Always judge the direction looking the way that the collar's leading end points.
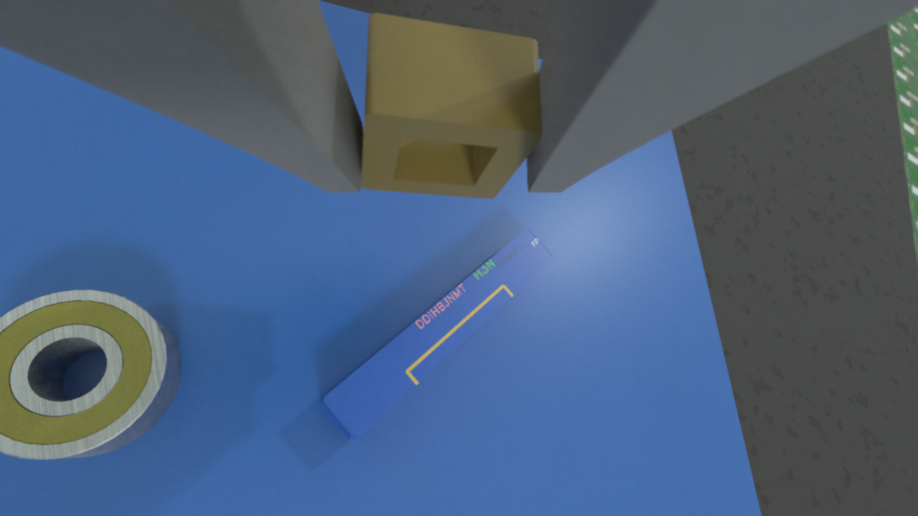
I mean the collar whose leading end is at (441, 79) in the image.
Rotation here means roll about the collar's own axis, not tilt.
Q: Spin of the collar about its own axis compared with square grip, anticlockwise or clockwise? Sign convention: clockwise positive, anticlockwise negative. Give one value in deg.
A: 13

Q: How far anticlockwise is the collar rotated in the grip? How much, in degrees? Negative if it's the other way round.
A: -13

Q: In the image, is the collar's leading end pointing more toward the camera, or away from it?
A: Away
